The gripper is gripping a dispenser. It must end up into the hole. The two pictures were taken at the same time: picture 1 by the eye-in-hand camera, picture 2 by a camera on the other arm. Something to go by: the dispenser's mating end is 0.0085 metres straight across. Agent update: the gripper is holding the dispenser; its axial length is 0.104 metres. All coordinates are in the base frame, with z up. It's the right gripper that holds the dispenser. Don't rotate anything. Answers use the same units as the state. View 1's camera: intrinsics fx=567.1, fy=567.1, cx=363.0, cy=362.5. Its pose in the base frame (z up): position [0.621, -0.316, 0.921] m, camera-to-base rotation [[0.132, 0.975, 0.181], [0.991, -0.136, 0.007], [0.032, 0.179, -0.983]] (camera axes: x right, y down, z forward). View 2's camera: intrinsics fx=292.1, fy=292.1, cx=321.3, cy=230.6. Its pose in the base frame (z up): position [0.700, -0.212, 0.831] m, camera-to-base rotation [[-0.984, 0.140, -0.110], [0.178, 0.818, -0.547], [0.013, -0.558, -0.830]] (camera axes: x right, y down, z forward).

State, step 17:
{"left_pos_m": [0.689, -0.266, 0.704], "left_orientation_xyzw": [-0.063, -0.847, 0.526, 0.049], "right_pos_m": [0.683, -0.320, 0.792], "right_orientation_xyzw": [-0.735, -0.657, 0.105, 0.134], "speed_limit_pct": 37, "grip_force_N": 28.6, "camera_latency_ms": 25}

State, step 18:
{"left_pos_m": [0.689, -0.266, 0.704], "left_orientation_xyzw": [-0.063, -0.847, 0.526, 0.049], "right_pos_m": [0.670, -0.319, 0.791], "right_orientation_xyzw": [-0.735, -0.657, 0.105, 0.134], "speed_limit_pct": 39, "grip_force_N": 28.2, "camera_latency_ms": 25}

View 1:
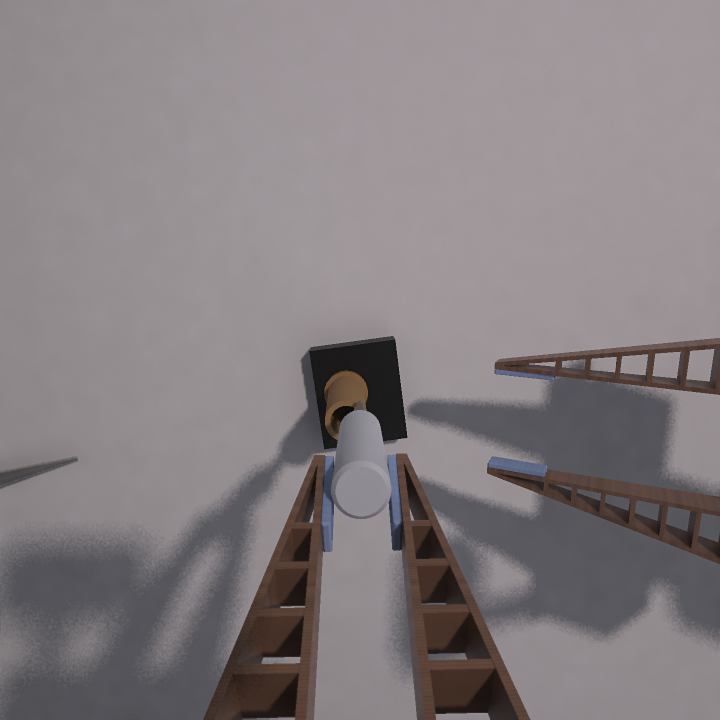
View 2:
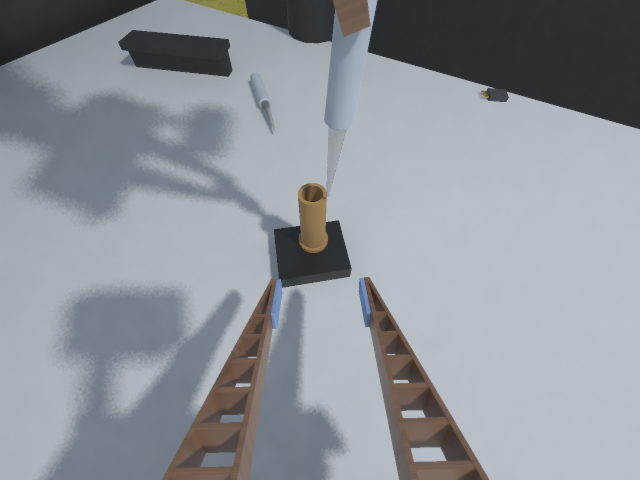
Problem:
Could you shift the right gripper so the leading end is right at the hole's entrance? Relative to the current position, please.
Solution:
[0.008, -0.006, -0.004]
